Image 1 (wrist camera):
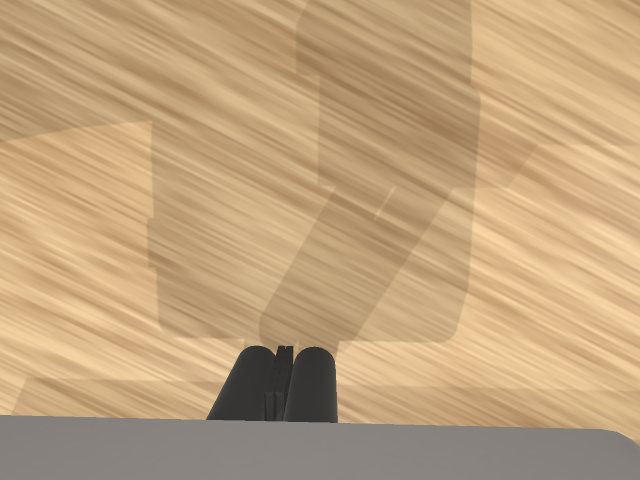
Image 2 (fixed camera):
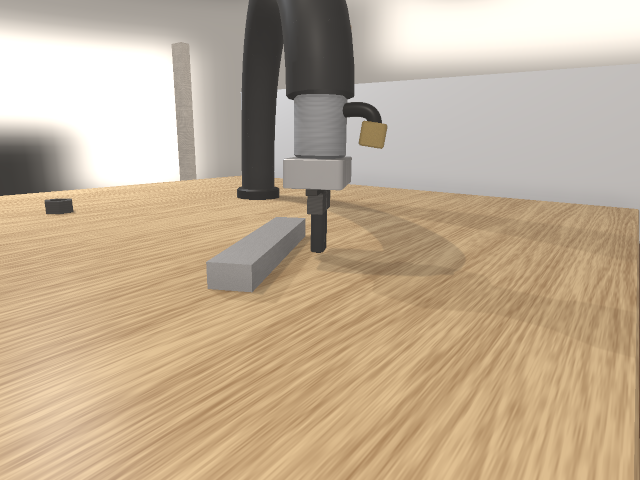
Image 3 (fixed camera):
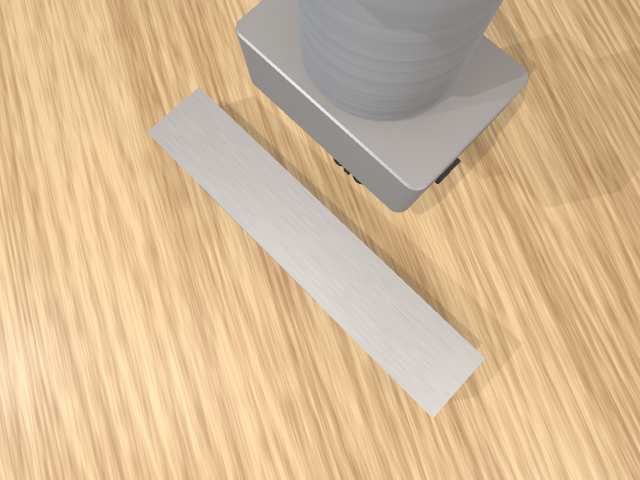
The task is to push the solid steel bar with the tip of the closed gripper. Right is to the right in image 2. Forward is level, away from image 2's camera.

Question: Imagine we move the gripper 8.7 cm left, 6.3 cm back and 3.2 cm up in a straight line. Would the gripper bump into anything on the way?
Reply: Yes
